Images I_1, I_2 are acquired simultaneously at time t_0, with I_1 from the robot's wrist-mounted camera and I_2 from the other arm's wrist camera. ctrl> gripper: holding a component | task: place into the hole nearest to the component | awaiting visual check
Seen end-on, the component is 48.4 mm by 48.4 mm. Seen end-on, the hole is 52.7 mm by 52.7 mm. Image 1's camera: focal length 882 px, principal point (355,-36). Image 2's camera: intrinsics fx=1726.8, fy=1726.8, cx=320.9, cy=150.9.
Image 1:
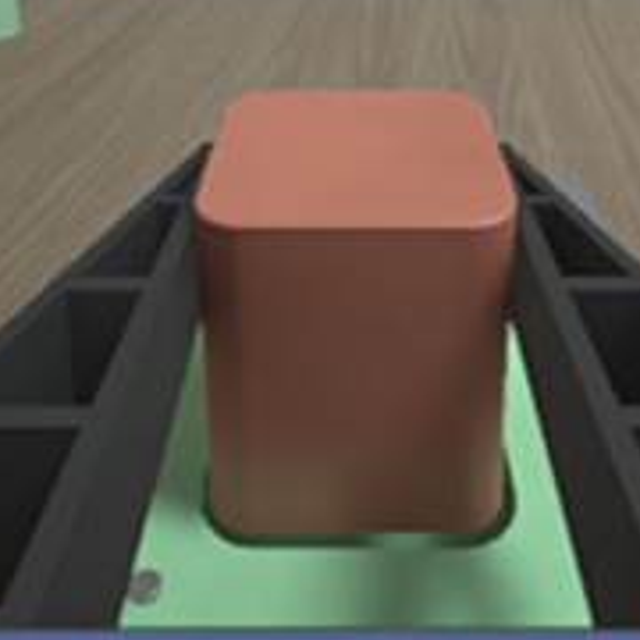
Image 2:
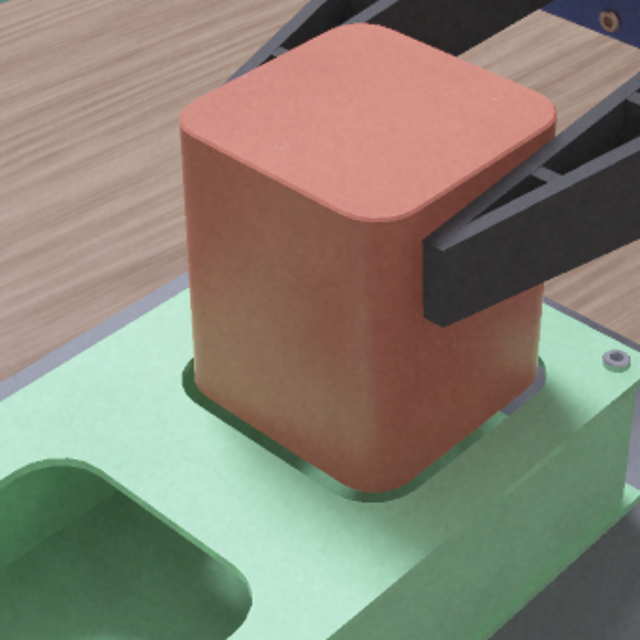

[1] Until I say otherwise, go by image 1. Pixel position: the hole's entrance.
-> (358,421)
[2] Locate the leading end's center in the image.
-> (355,420)
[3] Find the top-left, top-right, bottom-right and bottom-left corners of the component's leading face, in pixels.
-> (241,334), (470,333), (509,535), (203,536)
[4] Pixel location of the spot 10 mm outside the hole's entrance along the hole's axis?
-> (358,375)
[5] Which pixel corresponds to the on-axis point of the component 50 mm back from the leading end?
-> (355,175)
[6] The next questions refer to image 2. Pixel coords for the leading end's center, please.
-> (366,374)
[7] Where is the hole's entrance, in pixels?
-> (364,373)
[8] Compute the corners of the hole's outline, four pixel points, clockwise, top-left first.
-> (157,379), (354,252), (569,368), (375,521)
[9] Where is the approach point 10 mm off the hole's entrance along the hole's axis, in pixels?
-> (364,330)
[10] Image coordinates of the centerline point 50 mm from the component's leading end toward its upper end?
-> (368,139)
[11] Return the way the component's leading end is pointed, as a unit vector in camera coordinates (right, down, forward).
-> [0.01, 0.84, 0.54]
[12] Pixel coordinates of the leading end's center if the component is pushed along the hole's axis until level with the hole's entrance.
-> (366,374)
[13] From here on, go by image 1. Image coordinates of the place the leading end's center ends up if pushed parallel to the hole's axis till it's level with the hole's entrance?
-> (355,421)
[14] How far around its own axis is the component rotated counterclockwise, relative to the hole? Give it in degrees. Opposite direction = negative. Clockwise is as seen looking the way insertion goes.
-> 0
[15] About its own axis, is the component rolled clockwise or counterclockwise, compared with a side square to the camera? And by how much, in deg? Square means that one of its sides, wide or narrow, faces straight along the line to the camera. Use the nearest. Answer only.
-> 0°
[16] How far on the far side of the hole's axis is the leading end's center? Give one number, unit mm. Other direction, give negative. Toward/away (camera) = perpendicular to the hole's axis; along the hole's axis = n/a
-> 0.0
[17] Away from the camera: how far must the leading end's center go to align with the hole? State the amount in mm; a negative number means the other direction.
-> 0.0
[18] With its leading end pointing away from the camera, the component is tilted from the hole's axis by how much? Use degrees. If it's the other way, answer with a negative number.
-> 0
